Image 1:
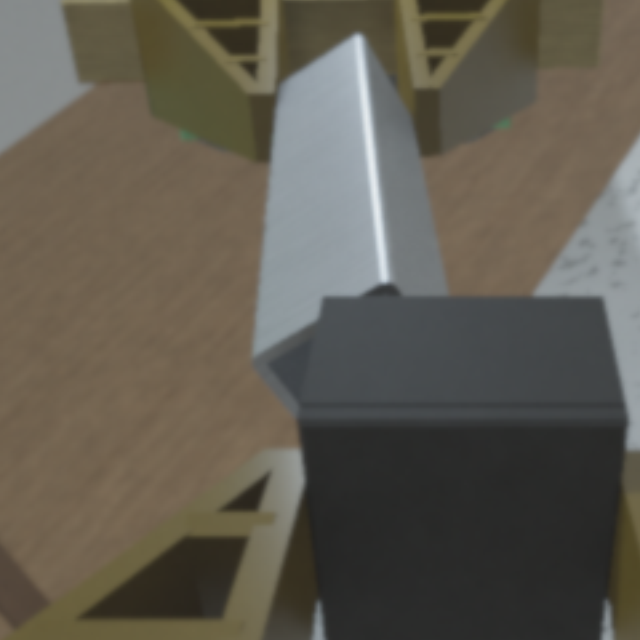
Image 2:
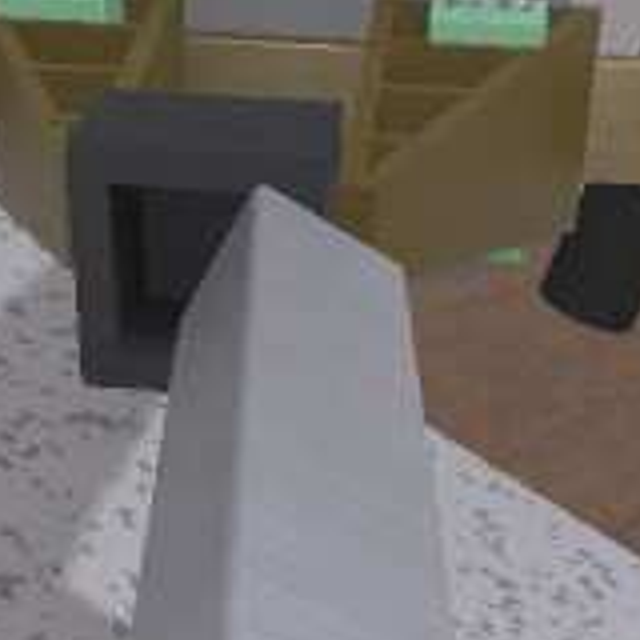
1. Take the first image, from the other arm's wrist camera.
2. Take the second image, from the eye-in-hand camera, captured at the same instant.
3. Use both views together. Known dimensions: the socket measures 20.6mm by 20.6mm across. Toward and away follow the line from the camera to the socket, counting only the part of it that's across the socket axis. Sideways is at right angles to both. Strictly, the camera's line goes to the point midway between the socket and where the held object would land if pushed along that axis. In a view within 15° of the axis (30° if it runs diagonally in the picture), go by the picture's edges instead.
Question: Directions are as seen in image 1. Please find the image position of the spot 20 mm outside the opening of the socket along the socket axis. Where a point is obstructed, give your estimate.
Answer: [463, 325]

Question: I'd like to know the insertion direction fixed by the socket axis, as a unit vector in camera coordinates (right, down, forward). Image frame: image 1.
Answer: [0.00, 0.64, -0.77]

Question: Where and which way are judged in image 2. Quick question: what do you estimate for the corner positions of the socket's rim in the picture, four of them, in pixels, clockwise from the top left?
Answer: [108, 183], [283, 194], [280, 364], [116, 353]

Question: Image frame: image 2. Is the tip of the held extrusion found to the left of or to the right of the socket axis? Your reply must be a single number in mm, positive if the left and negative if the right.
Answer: -11.2

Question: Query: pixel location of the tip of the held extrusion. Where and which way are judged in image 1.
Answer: [363, 381]

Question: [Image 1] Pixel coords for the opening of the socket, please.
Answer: [463, 411]

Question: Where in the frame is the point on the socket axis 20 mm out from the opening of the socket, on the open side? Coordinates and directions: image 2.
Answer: [167, 338]

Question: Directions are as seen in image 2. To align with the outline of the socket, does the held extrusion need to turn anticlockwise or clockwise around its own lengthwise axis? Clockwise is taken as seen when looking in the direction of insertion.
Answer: anticlockwise

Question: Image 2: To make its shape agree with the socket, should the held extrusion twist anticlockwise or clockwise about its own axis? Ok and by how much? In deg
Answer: anticlockwise, 29°

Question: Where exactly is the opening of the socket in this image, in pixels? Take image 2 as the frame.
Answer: [197, 276]

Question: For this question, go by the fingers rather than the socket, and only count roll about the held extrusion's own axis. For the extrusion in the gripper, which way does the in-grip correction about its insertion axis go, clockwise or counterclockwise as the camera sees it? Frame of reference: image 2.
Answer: counterclockwise

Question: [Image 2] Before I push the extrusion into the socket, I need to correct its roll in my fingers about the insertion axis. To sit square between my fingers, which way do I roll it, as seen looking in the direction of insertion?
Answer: Counterclockwise

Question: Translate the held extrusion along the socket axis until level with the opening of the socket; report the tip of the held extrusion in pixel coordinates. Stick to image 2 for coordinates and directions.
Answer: [296, 282]

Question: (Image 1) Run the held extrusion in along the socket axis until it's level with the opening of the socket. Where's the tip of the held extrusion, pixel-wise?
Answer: [360, 410]

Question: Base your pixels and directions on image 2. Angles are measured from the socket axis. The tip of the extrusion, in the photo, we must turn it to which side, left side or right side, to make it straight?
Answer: right

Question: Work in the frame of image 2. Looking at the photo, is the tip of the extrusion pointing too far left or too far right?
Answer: It's pointing too far left.

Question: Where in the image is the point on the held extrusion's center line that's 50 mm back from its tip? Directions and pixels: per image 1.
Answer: [353, 217]

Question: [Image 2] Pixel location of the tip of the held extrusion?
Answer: [290, 300]

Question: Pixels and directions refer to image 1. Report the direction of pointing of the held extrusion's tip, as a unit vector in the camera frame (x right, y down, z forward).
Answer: [0.11, 0.62, -0.77]

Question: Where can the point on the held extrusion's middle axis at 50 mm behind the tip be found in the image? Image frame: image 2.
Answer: [287, 505]

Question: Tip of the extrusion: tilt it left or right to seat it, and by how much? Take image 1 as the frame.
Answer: Left by 6°

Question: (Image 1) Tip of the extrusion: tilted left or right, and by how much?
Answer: Right by 6°
